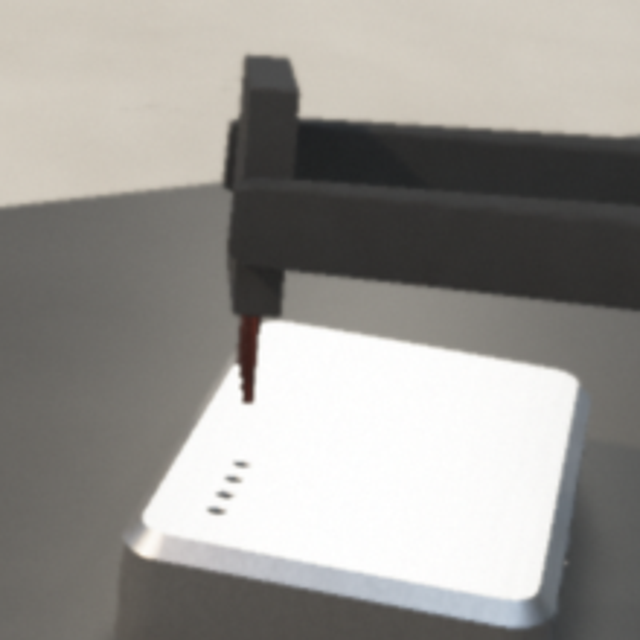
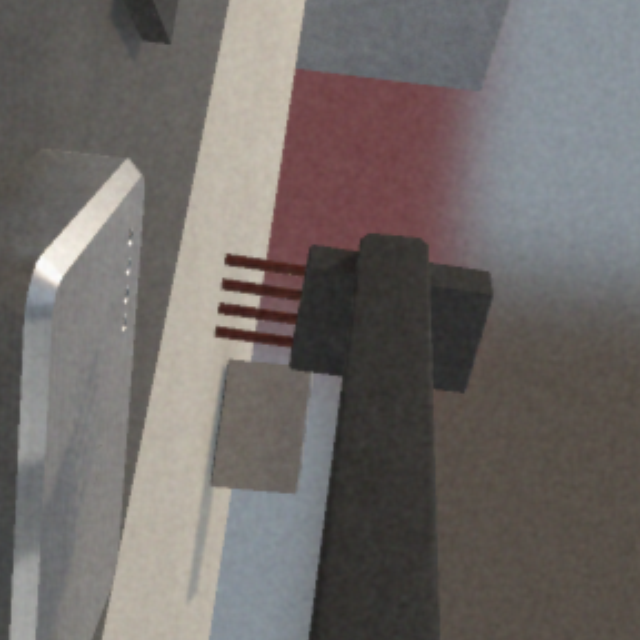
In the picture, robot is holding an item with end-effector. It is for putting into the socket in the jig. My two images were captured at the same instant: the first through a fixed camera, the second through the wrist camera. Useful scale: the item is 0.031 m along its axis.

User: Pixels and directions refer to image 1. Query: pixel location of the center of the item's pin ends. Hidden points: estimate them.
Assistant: (245, 383)
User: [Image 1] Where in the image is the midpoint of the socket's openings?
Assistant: (229, 486)
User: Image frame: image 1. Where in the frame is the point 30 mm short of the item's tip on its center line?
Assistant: (270, 77)
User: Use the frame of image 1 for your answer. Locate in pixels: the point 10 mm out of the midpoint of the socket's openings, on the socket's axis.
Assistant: (239, 390)
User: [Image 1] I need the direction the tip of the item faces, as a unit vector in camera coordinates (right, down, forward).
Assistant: [-0.09, 0.98, 0.18]
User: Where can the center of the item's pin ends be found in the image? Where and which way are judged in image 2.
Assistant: (219, 296)
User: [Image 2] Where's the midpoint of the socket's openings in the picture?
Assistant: (127, 279)
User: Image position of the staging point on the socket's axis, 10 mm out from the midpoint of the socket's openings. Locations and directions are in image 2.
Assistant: (216, 288)
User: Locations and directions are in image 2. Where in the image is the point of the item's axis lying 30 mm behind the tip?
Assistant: (474, 332)
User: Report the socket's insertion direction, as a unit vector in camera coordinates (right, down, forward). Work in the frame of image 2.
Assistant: [-0.99, -0.12, -0.10]
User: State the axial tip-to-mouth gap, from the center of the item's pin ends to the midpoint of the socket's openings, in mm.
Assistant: 10.5 mm
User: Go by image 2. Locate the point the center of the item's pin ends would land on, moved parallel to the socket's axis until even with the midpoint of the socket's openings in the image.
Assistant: (126, 286)
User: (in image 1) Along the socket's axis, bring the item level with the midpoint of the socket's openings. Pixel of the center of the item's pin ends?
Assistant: (234, 484)
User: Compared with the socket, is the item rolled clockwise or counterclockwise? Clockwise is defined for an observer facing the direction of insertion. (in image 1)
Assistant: counterclockwise
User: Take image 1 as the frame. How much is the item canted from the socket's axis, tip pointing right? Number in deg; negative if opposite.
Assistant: 1
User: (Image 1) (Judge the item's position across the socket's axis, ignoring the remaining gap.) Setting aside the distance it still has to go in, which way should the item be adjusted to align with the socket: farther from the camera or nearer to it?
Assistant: Nearer
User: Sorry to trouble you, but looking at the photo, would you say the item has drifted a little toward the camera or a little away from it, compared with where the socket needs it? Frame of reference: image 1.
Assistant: away
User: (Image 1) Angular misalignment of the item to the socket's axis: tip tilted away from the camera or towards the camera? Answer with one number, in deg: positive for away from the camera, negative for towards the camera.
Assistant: -4
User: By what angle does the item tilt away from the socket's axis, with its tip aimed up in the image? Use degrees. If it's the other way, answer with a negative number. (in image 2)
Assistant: 2
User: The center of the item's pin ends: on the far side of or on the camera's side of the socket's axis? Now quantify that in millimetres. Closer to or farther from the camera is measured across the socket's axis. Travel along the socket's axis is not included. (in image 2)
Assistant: camera's side, 0.1 mm
